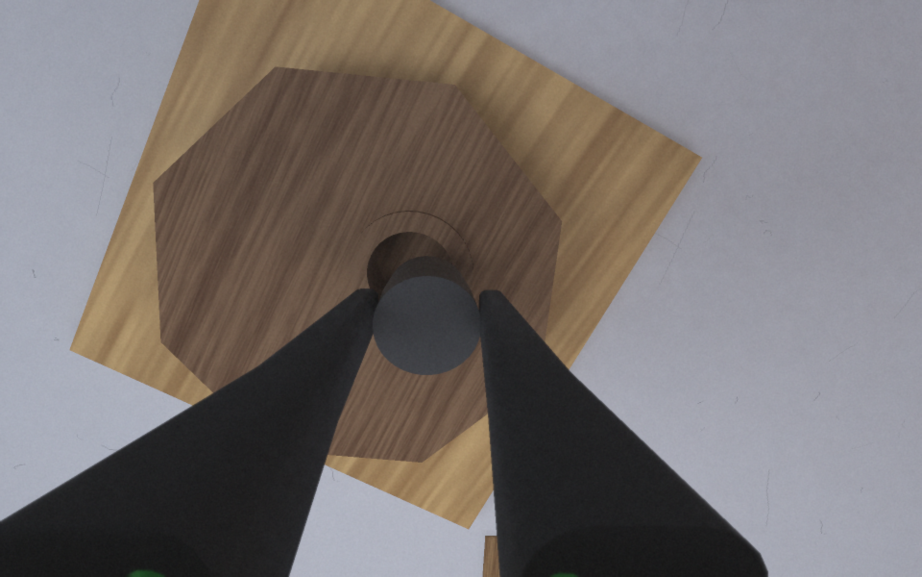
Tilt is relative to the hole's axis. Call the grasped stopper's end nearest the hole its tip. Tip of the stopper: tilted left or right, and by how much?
Left by 4°

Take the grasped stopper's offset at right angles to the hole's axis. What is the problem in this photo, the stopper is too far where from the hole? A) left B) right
B

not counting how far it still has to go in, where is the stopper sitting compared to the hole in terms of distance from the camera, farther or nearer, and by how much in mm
farther, 1 mm

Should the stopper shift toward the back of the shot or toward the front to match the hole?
Toward the front

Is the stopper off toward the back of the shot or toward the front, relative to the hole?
Toward the back

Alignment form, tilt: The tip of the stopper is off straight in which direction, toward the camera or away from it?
The tip is off straight by 4° toward the camera.
